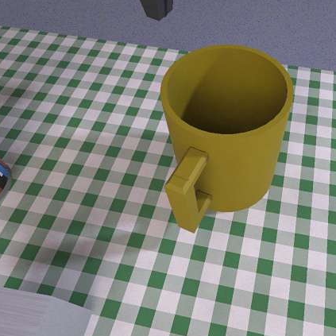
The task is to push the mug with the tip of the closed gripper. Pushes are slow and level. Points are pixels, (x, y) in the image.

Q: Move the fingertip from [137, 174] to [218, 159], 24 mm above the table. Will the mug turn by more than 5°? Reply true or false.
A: false
